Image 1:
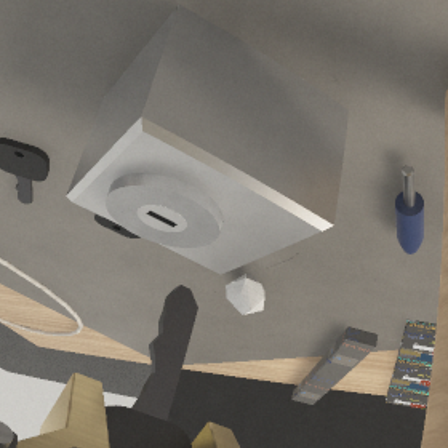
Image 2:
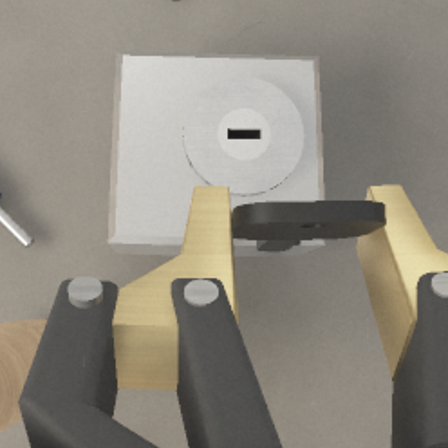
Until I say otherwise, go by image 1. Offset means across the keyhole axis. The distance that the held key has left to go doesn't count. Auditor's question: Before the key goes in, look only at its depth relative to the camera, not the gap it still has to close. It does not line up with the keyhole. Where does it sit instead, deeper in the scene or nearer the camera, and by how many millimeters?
Nearer the camera, 30 mm
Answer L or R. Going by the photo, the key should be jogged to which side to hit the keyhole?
L
